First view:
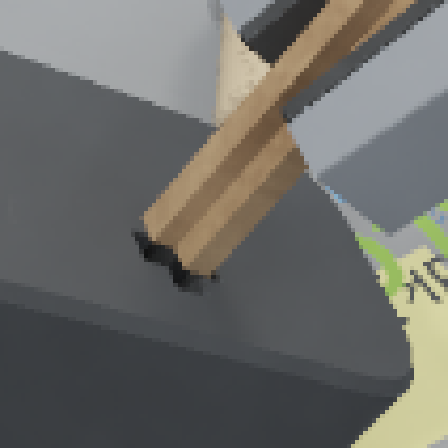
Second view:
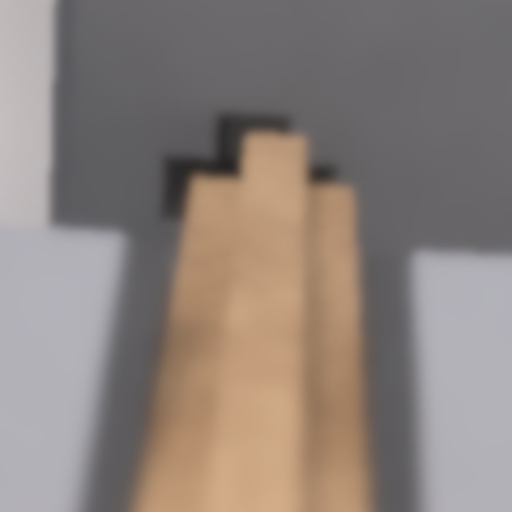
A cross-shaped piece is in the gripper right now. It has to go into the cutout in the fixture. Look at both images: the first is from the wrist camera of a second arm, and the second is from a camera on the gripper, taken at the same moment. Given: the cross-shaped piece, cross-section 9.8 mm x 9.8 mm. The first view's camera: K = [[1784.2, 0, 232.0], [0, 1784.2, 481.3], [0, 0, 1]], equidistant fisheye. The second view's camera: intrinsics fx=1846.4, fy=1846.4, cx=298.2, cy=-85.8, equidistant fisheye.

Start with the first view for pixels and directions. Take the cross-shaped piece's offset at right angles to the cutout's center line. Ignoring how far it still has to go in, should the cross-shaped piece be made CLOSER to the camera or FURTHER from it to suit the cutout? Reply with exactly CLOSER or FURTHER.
CLOSER

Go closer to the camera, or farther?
Closer.

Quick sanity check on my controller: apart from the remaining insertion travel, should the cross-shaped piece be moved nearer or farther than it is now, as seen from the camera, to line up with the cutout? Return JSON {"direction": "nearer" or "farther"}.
{"direction": "nearer"}

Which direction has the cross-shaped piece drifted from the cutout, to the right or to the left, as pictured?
It has drifted to the left.

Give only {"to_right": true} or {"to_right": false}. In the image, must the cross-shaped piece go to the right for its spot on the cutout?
{"to_right": true}
